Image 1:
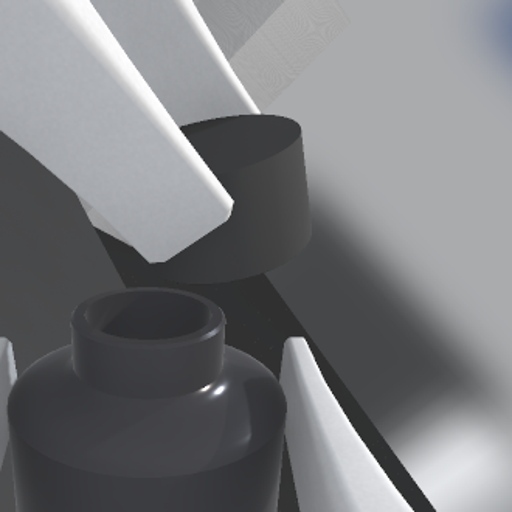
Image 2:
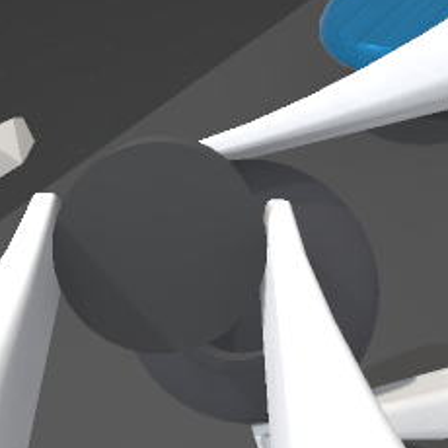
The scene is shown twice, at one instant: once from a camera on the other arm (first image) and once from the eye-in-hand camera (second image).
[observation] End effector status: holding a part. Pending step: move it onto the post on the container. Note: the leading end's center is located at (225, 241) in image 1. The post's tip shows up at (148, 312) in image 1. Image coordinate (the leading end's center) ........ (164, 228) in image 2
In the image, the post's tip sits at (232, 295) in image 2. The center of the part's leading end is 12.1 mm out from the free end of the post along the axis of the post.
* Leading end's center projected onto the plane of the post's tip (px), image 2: (179, 229)
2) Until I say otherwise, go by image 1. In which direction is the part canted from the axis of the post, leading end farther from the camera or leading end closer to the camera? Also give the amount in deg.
Farther, 9°
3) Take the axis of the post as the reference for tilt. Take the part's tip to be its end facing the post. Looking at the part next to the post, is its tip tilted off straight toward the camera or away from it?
Its tip is tilted off away from the camera.
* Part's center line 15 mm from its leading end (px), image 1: (211, 166)
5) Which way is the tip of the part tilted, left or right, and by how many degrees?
Right, 13 degrees
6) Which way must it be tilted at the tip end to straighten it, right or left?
left
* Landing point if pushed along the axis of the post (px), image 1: (222, 300)
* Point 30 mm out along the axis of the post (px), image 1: (148, 150)
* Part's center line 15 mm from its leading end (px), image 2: (161, 244)
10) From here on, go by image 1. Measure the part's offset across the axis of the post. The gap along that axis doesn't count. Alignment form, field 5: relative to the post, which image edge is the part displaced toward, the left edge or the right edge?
Right edge
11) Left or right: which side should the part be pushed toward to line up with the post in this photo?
left
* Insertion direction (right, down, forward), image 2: [0.17, 0.08, 0.98]
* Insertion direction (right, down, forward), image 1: [-0.02, 0.92, 0.38]
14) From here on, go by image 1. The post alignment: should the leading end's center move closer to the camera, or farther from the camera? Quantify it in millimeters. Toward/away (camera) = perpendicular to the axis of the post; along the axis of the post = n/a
Closer, 7 mm
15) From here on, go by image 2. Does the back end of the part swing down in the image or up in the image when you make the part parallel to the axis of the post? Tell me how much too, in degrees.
Up, 10°
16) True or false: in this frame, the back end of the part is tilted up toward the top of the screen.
False
